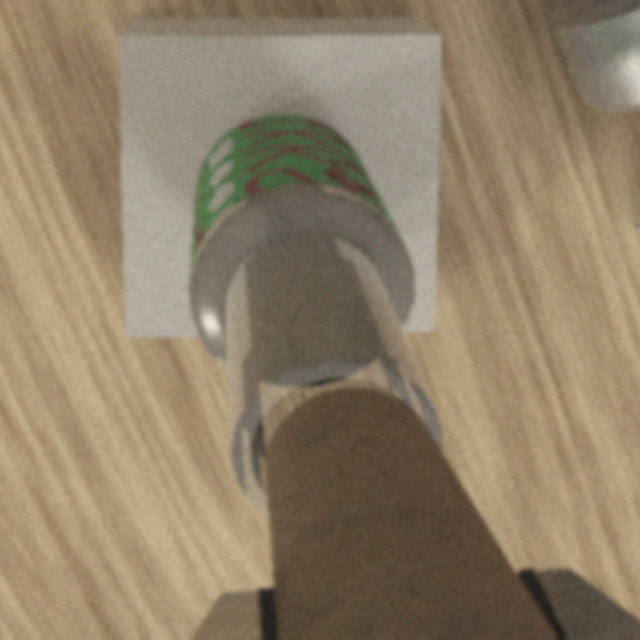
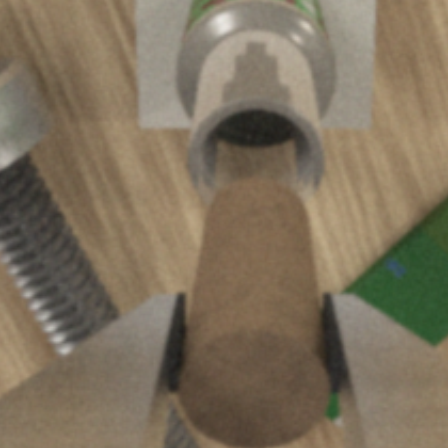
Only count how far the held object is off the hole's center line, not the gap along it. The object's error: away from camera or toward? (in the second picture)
Away from the camera.

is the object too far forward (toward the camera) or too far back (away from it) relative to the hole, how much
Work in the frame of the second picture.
too far back, 4.7 mm

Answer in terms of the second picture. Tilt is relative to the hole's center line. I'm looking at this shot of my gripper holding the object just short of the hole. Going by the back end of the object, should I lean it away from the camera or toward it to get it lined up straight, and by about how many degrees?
Toward the camera, 4°
